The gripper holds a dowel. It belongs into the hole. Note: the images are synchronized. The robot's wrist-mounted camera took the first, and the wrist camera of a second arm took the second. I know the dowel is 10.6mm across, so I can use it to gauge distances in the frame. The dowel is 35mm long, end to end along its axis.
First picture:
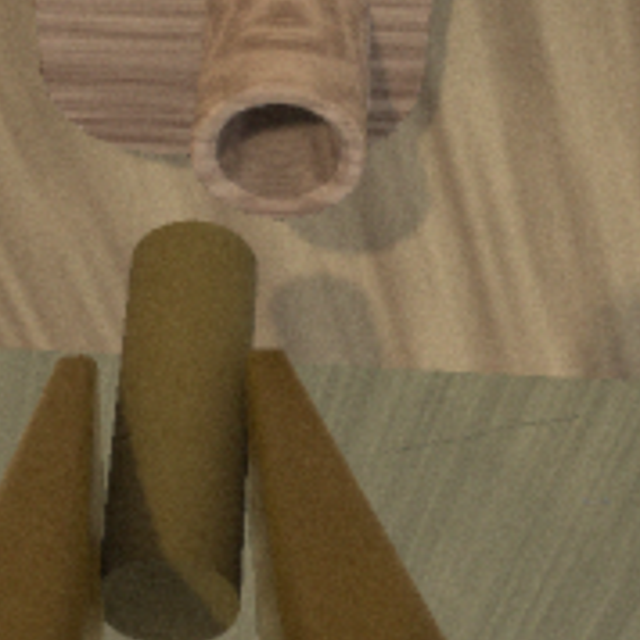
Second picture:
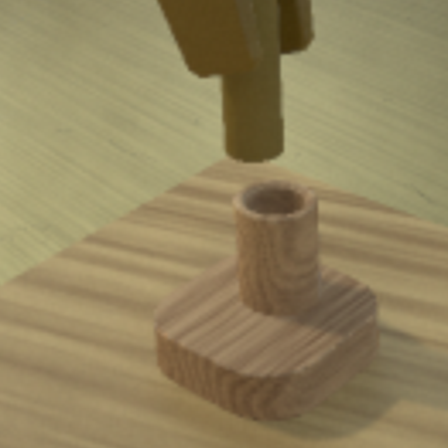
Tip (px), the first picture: (194,267)
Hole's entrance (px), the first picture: (277,158)
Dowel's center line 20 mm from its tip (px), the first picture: (180,446)
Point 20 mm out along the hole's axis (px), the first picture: (265,323)
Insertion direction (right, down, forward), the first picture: [0.10, -0.76, 0.64]
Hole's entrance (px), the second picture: (275,198)
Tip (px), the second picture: (254,149)
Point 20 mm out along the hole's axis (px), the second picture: (270,98)
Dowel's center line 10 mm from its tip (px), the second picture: (251,97)
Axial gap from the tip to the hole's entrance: 12.8 mm
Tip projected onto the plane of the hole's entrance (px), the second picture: (258,214)
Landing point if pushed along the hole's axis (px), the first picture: (204,164)
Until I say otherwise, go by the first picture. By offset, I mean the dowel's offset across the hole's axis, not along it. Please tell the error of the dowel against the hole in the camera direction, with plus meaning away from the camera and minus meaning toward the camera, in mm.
+1.4 mm
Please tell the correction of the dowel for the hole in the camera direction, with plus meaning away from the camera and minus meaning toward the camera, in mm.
-1.4 mm
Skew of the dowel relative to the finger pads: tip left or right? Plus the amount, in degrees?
5° right
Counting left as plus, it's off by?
6.2 mm
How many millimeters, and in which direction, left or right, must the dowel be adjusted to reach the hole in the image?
6.2 mm, right
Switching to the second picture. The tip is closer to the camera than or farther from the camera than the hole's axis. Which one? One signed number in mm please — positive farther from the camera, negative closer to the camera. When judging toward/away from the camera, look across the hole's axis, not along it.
-5.5
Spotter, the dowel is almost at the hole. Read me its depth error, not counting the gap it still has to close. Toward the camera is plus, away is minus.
+5.5 mm
